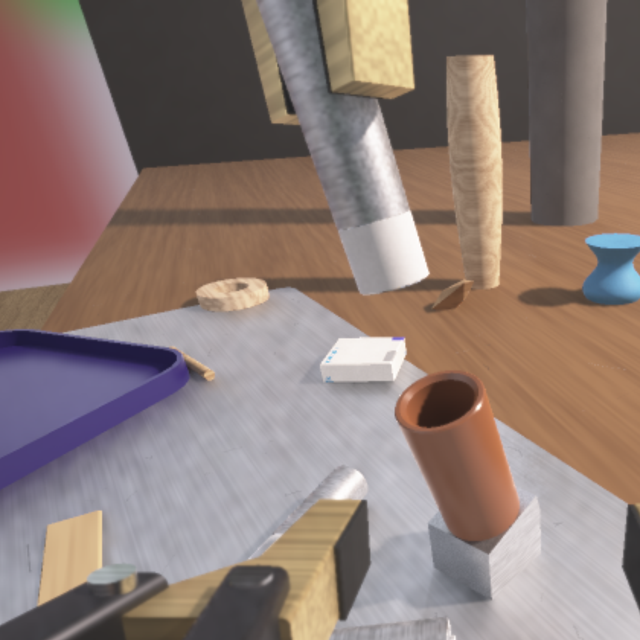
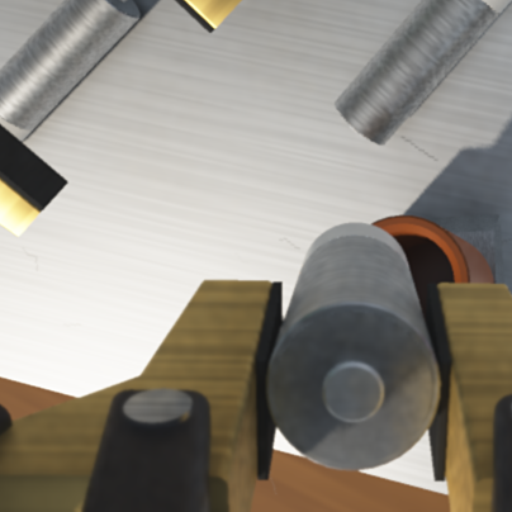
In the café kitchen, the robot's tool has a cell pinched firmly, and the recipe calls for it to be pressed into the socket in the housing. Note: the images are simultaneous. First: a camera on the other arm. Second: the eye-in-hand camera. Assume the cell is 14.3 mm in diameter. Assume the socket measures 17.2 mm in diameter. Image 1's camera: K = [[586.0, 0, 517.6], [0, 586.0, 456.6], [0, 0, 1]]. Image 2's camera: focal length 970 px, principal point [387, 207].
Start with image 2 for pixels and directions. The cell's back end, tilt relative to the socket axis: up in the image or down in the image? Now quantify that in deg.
Down, 13 degrees

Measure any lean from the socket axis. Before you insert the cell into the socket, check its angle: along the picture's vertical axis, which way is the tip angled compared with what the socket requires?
Up

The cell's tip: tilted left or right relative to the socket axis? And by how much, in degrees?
Left, 13 degrees

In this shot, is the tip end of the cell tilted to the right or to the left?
It's tilted to the left.
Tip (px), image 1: [395, 284]
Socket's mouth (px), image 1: [439, 399]
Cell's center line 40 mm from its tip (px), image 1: [318, 50]
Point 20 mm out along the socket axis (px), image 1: [411, 329]
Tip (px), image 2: [355, 275]
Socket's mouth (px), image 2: [401, 282]
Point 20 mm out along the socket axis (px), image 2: [376, 278]
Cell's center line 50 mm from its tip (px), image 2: [353, 388]
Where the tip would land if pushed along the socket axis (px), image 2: [399, 282]
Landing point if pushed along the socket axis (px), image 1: [439, 400]
